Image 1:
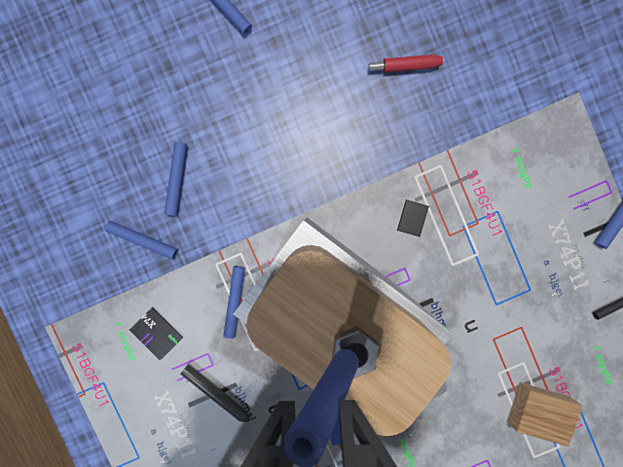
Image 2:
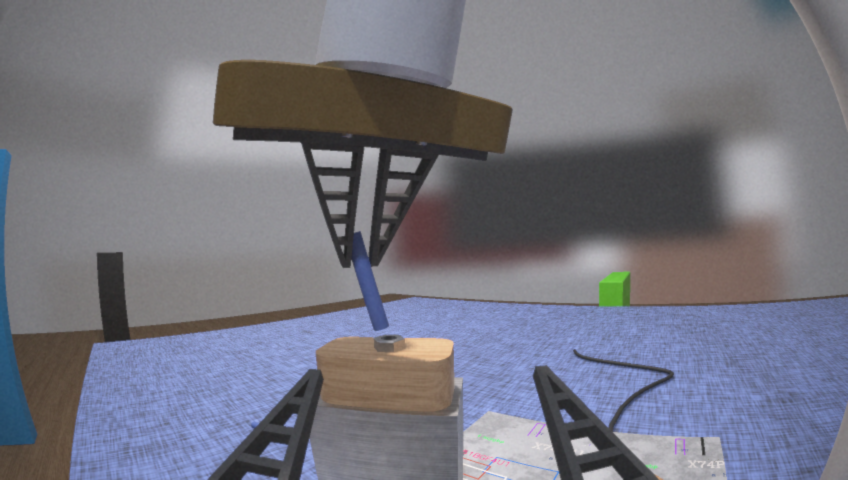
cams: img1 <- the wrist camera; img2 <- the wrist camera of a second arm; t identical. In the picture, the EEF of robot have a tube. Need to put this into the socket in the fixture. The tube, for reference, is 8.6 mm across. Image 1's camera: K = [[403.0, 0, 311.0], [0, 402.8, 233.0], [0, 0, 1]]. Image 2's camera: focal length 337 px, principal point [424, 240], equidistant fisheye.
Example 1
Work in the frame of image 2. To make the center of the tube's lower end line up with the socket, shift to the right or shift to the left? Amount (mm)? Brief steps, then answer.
Tip at [381, 327], socket at [389, 337]
Gap along the axis ≈ 6.2 mm
Pushed straight in, it lands at [382, 338]
Its miss has a component of 7.0 px to the left
Scale that way ≈ 1.88 px/mm
Offset = 7.0 / 1.88 = 3.7 mm
So: 3.7 mm right
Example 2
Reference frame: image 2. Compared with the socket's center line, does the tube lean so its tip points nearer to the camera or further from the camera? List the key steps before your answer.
If it were straight, the tube would be seen about 77° from end-on
It's seen about 73° from end-on
Its rear end leans 77 - 73 = 4° nearer to the camera, so its tip points further from the camera
So: further
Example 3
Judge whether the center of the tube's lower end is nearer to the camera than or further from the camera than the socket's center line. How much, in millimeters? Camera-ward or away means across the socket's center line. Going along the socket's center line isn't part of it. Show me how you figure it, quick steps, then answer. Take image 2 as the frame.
Image 2: tip at [381, 327], socket at [389, 337]
Image 1: tip at [345, 361], socket at [355, 355]
Let g be the gap along the axis, d the offset away from image 2's camera, and s the offset to the right in image 2
s ≈ -3.7 mm
In image 2 it looks 5.7 mm out along the axis: 0.97 g + 0.26 d = 5.7
In image 1 it looks 1.1 mm out along the axis: 0.35 g - 0.74 d + 0.57 s = 1.1
Solving: g = 6.2 mm, d = -1.4 mm
So: 1.4 mm nearer
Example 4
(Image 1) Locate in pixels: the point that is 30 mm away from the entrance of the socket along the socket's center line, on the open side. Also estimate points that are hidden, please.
[367, 394]
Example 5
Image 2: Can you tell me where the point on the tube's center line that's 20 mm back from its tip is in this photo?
[370, 292]
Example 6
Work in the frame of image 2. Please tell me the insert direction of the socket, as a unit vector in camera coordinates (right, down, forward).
[0.04, 1.00, -0.03]
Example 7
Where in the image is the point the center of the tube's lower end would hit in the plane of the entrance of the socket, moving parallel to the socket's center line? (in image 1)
[344, 355]
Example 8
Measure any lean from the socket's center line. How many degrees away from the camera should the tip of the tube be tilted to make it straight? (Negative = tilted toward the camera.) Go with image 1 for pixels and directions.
-4°
